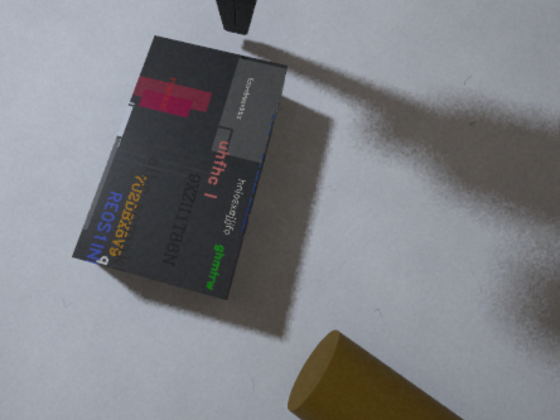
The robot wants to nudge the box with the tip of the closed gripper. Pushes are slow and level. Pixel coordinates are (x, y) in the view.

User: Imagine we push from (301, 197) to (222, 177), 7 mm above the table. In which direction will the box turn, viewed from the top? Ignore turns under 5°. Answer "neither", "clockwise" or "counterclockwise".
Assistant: neither
